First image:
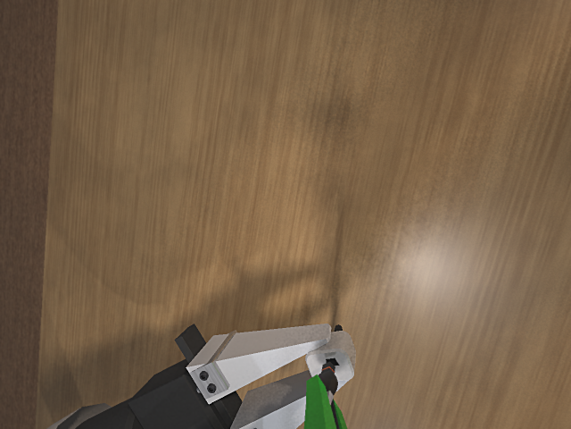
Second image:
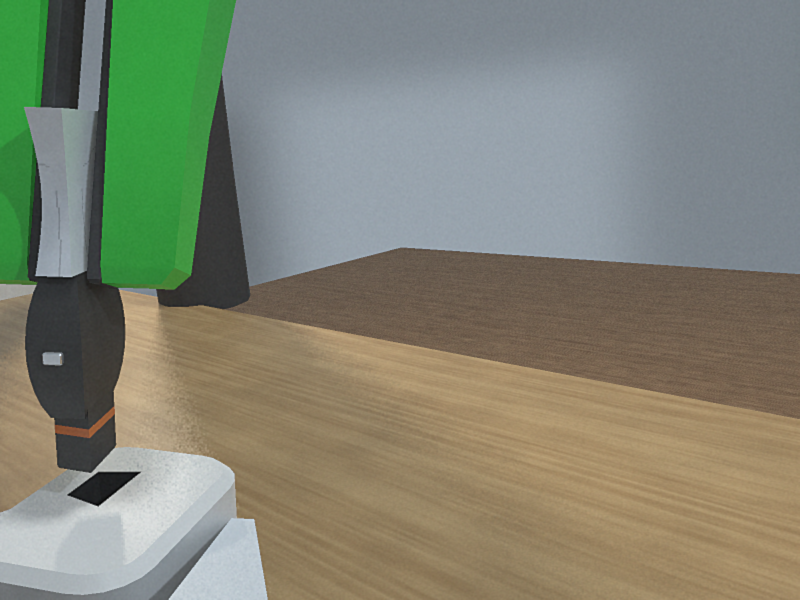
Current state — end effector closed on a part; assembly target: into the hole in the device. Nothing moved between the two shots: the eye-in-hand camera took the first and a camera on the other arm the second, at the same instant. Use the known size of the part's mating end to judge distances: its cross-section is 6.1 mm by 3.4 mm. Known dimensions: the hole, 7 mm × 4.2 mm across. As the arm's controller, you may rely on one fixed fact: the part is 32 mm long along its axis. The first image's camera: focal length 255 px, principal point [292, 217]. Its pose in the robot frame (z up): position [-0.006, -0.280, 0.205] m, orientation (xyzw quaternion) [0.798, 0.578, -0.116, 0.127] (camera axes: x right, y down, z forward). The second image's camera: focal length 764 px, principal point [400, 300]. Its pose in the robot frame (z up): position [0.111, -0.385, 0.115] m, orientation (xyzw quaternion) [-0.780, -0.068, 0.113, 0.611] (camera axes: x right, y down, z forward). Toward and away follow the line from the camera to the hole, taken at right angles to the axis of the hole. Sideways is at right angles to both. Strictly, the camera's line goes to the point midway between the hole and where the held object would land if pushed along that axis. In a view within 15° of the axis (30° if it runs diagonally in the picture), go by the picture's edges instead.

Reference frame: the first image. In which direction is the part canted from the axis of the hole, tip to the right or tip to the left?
left

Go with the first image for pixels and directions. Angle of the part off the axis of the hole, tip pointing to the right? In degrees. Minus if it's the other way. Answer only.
-2.9

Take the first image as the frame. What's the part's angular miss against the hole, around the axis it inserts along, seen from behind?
13.8 degrees counterclockwise

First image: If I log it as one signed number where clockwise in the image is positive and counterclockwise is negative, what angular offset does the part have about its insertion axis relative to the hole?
-13.8°

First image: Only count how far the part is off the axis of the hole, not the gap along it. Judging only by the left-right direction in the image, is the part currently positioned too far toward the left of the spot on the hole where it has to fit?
Yes

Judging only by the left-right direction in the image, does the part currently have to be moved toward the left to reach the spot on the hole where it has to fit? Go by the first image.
No

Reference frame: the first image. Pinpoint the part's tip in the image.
[328, 365]

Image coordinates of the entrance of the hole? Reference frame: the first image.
[331, 362]

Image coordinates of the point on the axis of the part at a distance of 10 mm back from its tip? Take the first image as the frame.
[325, 381]

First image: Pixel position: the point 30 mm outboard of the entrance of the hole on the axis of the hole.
[319, 416]

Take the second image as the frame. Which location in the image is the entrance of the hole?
[101, 485]

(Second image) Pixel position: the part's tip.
[86, 459]

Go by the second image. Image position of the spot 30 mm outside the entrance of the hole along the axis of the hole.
[69, 167]

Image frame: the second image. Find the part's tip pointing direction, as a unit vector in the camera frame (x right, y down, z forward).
[-0.03, 0.98, 0.21]

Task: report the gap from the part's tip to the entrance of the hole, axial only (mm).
3

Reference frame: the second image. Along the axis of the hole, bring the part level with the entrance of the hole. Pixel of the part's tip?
[89, 489]

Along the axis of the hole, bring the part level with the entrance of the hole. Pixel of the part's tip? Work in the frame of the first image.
[329, 361]
